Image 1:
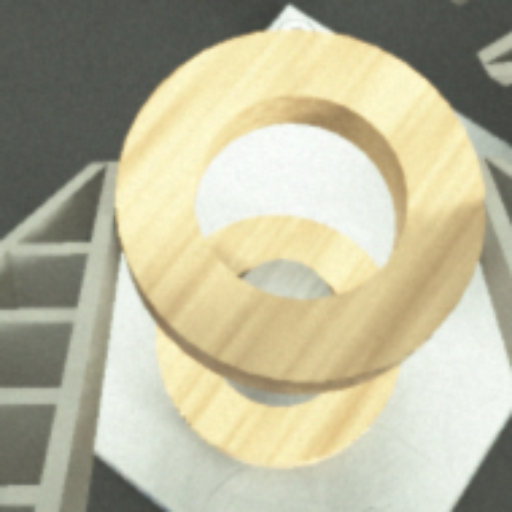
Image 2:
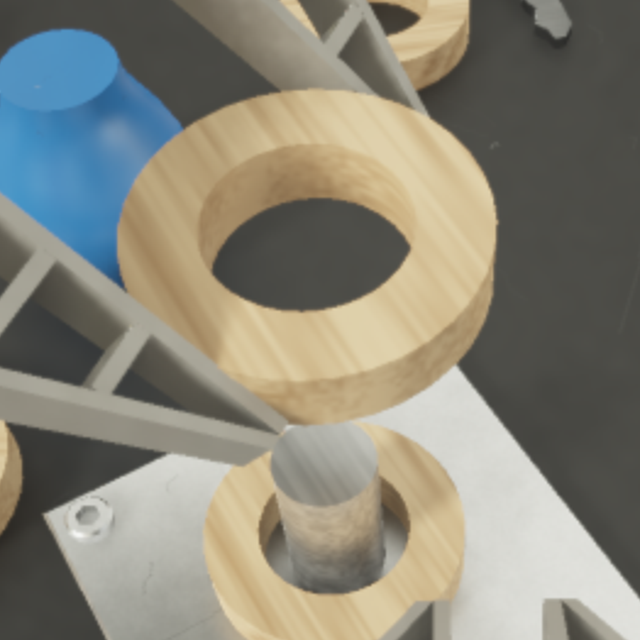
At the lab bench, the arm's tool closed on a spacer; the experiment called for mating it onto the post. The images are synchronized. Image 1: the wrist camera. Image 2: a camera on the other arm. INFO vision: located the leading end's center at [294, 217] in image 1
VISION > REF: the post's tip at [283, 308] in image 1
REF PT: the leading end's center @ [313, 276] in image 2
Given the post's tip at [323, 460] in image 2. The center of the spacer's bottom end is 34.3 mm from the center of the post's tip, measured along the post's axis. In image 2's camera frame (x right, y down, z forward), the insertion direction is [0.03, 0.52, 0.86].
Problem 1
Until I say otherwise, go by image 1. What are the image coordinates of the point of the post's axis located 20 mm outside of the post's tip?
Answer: [290, 271]
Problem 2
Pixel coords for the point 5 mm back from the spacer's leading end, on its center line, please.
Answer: [298, 201]
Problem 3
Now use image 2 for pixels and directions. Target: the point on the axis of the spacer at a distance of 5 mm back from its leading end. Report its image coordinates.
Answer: [309, 242]
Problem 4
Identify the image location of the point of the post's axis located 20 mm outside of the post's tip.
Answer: [308, 360]
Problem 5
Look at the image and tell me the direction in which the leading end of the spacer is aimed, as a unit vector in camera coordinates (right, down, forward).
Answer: [0.02, 0.48, 0.88]
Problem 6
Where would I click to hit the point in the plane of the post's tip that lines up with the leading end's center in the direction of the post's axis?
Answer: [339, 465]
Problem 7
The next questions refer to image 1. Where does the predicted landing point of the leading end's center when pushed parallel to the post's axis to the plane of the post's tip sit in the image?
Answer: [282, 292]
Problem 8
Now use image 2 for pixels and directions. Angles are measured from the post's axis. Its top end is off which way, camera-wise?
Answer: Toward the camera.
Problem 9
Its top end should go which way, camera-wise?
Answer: Away from the camera.
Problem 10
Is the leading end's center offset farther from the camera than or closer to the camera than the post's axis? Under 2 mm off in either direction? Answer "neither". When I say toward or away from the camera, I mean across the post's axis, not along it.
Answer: neither
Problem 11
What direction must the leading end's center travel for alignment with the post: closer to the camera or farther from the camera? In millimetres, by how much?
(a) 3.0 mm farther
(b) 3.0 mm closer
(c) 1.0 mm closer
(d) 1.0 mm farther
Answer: d
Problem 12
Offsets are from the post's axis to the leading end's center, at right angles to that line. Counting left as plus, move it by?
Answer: 1.9 mm
